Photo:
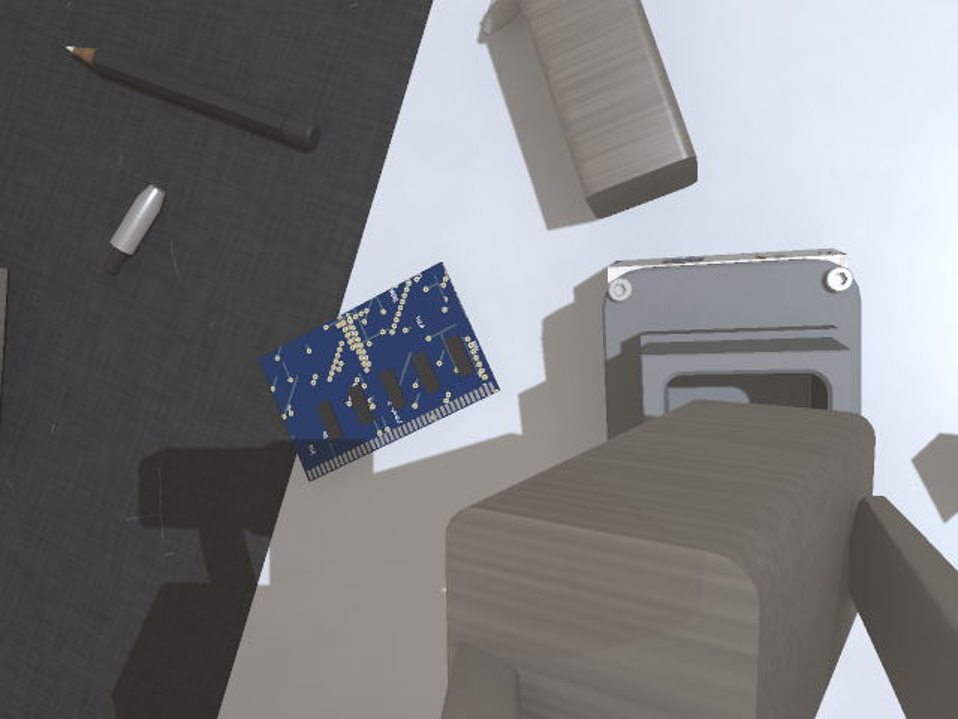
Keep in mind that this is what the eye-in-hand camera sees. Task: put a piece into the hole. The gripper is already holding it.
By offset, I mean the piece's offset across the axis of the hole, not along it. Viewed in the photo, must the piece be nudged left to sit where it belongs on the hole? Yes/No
Yes
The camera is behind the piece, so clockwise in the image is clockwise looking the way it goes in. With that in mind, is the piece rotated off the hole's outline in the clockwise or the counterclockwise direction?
It's rotated off in the clockwise direction.
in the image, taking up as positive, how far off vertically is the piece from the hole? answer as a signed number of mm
-1 mm
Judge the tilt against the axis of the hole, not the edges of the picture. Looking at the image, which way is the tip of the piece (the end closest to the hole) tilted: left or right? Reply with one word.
right
